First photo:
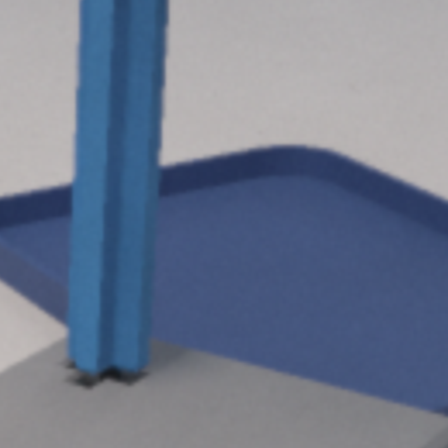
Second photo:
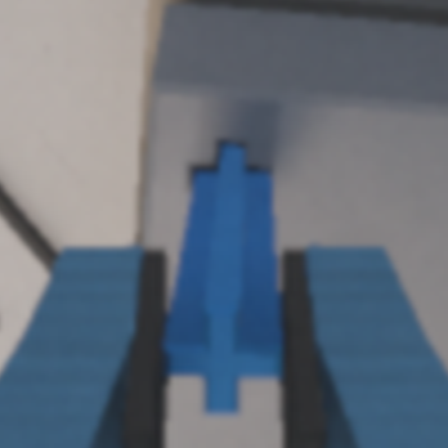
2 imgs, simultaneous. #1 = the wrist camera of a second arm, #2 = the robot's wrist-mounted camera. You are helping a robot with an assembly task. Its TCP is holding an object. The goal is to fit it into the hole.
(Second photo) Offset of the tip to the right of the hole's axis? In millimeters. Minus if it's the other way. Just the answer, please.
+0.7
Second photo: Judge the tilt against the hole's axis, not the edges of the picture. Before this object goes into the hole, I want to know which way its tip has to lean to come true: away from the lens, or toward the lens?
Toward the lens
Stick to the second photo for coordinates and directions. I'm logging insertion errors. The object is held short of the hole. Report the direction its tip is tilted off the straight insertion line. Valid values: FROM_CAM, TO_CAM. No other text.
FROM_CAM
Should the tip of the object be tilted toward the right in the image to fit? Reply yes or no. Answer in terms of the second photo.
no
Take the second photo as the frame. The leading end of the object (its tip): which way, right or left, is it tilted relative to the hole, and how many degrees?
Right, 2°
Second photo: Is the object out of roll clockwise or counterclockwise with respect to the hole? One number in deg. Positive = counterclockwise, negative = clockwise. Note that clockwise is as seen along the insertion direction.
+4
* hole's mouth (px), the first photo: (102, 369)
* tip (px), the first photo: (107, 364)
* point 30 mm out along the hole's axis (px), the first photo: (103, 160)
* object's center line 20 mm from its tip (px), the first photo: (113, 222)
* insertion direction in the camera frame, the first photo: [0.05, 0.87, 0.49]
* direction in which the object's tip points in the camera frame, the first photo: [-0.01, 0.93, 0.37]
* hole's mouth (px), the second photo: (228, 179)
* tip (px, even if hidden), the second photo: (233, 182)
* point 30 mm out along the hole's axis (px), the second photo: (230, 273)
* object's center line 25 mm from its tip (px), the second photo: (230, 234)
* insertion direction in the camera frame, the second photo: [-0.01, -0.47, 0.89]
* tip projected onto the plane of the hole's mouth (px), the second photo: (233, 180)
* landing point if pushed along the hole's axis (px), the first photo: (107, 370)
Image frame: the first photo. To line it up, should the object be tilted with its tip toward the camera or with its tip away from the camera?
Tilt it 7° with its tip away from the camera.
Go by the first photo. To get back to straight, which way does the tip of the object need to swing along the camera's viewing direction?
Away from the camera
